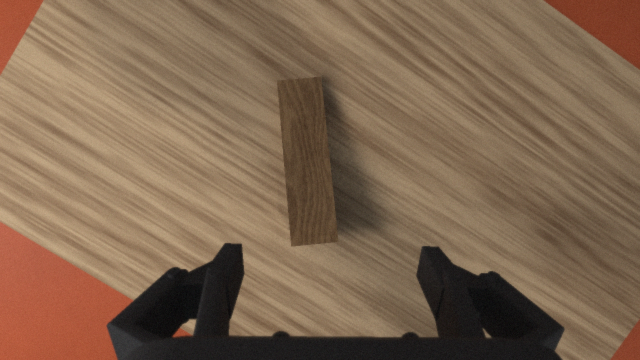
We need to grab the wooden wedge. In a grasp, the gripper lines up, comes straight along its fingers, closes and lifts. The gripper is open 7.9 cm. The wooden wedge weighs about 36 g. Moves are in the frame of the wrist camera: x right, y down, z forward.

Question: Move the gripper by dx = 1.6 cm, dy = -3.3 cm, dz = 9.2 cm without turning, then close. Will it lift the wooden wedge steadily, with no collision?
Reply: No

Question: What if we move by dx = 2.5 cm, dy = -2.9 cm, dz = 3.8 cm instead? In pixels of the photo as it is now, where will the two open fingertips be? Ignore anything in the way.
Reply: (303, 192) and (442, 195)

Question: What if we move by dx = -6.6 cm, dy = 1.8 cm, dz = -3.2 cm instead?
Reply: (30, 335) and (259, 336)

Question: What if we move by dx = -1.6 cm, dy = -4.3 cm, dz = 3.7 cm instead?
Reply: (229, 166) and (370, 169)

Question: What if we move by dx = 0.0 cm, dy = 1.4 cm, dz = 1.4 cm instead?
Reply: (250, 280) and (410, 281)

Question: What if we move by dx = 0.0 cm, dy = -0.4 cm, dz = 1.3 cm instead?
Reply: (249, 244) and (410, 246)

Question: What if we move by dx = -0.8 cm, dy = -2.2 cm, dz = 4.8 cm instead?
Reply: (248, 202) and (381, 205)

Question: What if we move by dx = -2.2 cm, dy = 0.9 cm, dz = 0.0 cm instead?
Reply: (193, 278) and (369, 280)

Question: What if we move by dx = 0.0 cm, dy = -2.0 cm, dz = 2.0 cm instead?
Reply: (252, 210) and (407, 212)
